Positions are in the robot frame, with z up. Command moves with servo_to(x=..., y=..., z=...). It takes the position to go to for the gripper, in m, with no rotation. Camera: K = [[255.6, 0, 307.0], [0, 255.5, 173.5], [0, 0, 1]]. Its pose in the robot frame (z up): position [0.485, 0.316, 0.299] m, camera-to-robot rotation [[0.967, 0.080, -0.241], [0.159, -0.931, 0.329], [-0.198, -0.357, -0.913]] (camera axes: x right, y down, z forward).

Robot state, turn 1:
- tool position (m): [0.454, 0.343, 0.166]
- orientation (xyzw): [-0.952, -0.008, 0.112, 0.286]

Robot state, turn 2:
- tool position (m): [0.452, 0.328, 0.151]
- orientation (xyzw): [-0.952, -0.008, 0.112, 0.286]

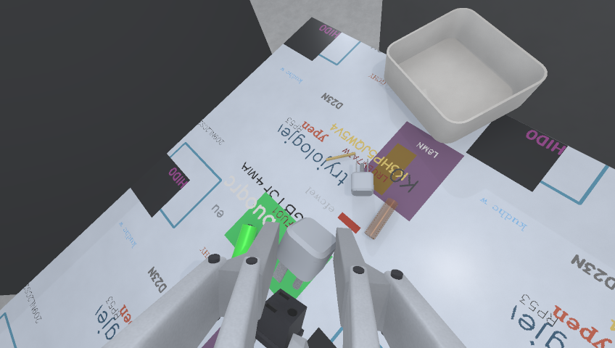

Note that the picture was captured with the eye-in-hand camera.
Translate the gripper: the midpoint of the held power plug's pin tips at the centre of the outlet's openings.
servo_to(x=0.452, y=0.313, z=0.151)

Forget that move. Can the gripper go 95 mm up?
servo_to(x=0.452, y=0.328, z=0.246)

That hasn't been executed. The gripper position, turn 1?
[0.454, 0.343, 0.166]
